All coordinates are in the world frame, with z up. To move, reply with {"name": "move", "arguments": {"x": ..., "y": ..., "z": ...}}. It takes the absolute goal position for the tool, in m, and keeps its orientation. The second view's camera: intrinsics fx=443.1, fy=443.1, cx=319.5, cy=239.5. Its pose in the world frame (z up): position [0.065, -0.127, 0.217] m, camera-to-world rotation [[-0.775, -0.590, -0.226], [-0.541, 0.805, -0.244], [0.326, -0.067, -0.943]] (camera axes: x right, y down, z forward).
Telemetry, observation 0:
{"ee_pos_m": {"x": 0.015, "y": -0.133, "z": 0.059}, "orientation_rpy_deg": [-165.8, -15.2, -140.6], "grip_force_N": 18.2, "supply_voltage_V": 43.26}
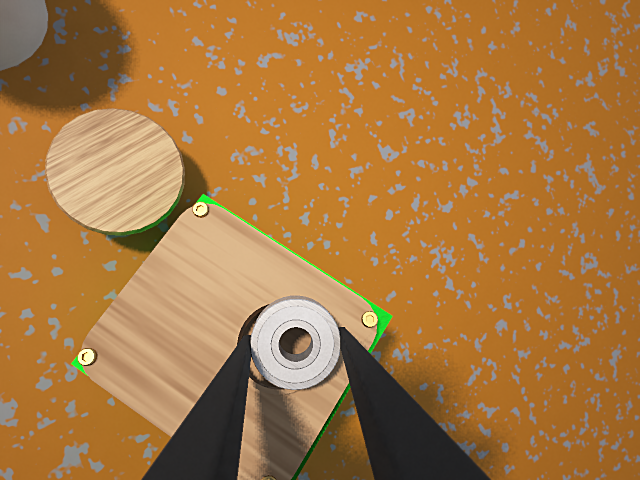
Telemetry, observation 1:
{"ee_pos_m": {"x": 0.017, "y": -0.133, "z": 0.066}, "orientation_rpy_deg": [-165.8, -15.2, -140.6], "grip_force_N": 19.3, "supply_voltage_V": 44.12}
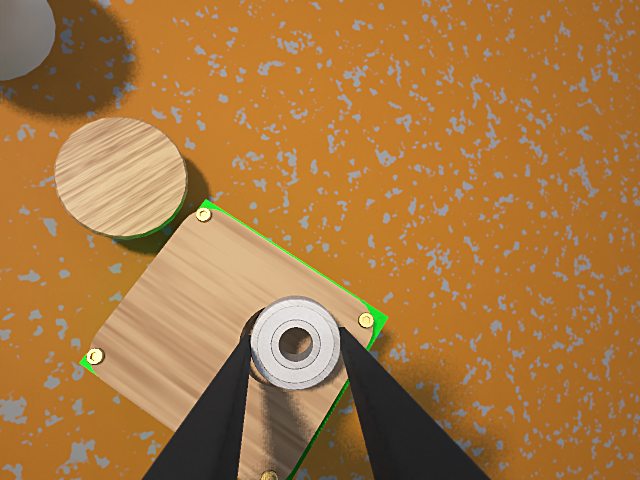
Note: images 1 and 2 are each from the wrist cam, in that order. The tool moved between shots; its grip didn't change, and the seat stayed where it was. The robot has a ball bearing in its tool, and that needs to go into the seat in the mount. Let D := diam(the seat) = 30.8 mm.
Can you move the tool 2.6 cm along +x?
{"name": "move", "arguments": {"x": 0.043, "y": -0.133, "z": 0.066}}
